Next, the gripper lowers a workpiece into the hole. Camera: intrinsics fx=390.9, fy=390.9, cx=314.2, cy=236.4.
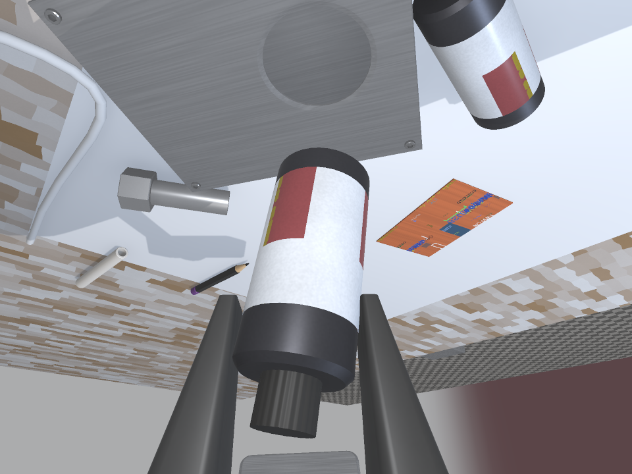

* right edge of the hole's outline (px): (371, 62)
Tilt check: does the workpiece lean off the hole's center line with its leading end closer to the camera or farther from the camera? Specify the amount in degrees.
farther, 1°
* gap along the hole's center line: 45.4 mm
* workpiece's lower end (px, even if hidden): (324, 177)
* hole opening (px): (316, 63)
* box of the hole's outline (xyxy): [262, 7, 371, 106]
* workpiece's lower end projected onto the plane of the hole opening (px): (323, 90)
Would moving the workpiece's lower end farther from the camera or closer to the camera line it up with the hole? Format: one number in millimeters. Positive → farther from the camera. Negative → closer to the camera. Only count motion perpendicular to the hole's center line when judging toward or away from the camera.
-12.1
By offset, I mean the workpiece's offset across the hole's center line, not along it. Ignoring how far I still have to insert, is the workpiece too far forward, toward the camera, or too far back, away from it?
It's too far back.
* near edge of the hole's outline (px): (316, 7)
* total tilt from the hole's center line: 7°
